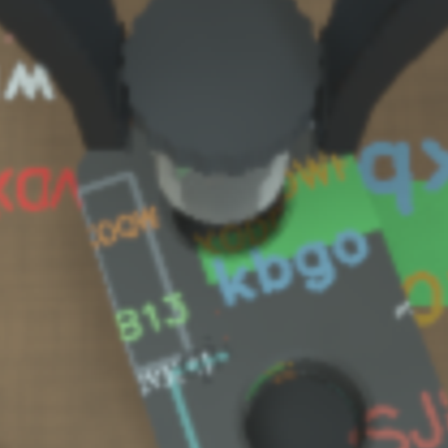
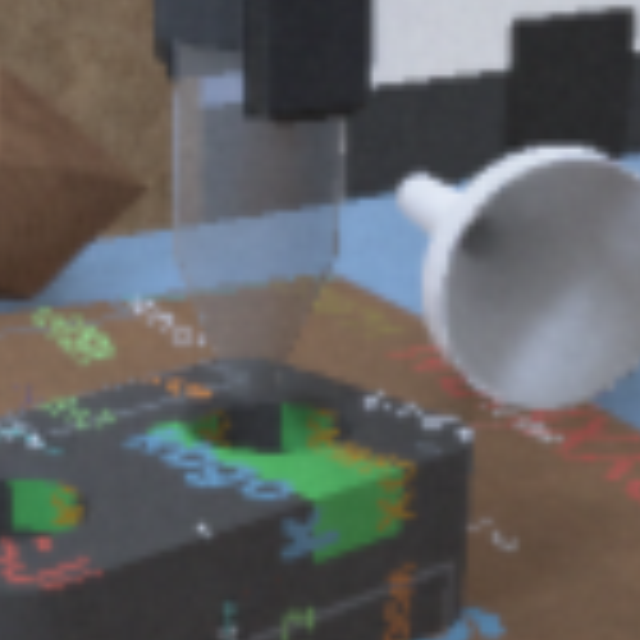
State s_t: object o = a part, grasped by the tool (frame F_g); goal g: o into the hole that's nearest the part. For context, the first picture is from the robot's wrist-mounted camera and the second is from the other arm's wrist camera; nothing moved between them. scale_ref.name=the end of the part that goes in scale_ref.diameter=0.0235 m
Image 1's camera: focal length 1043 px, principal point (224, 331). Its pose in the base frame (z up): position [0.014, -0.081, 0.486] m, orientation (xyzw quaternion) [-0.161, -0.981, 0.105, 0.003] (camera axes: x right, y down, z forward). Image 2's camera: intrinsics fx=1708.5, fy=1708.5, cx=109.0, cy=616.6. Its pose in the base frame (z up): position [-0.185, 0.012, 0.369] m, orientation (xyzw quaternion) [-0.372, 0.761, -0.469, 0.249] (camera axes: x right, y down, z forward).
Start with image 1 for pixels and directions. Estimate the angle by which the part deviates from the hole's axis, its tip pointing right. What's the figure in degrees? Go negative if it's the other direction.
-2
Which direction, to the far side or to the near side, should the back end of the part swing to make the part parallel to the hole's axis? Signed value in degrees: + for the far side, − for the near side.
-1
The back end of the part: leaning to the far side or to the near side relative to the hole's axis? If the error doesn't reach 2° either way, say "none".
none
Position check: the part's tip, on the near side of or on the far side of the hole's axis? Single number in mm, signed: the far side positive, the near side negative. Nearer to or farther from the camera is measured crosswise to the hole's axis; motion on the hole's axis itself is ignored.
-2.8
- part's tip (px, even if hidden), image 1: (220, 201)
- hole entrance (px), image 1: (227, 195)
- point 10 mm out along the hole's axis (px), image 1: (226, 178)
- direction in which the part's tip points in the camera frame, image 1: [-0.01, 0.22, 0.97]
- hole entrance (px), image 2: (270, 420)
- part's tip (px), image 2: (249, 392)
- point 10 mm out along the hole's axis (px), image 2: (271, 356)
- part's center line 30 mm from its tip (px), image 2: (257, 189)
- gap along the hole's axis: 4.4 mm
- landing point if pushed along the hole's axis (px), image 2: (249, 420)
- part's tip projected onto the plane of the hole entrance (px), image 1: (221, 209)
